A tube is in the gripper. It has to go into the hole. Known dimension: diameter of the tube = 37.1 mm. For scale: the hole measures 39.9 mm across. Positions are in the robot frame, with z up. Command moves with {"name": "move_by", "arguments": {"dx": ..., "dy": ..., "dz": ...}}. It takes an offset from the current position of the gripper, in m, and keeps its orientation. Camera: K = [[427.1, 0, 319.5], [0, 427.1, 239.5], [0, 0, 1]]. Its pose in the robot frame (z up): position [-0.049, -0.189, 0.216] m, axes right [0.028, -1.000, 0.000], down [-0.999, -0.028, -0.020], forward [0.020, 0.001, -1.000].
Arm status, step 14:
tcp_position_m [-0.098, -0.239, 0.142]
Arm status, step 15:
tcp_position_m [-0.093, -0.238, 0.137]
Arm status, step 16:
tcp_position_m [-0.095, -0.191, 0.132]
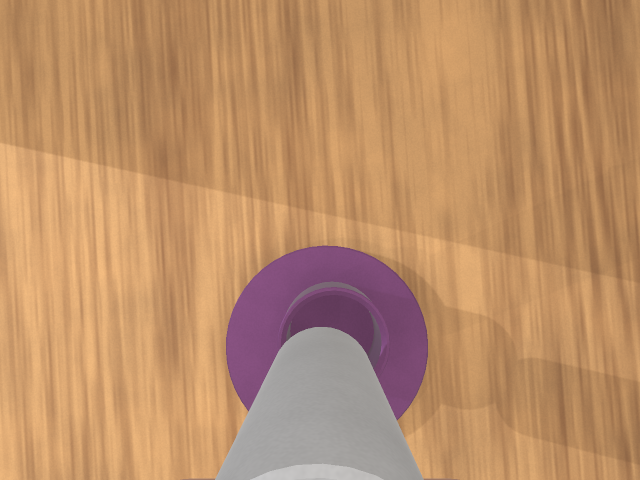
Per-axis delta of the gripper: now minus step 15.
[-0.002, 0.047, -0.005]
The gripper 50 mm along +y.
{"name": "move_by", "arguments": {"dx": 0.000, "dy": 0.050, "dz": 0.000}}
